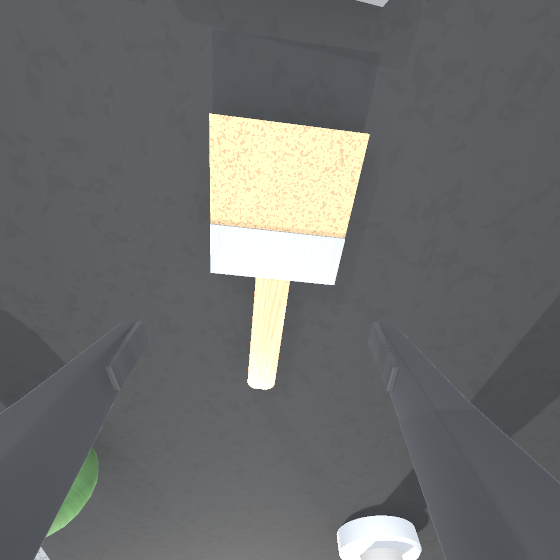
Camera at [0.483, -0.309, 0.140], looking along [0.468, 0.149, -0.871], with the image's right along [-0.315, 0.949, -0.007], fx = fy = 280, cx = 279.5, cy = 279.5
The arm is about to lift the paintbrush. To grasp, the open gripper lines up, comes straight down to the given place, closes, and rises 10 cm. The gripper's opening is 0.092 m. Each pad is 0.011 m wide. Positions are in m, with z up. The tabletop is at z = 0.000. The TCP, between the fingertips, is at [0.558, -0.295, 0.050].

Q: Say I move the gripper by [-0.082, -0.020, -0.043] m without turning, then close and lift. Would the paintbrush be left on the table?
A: Yes.
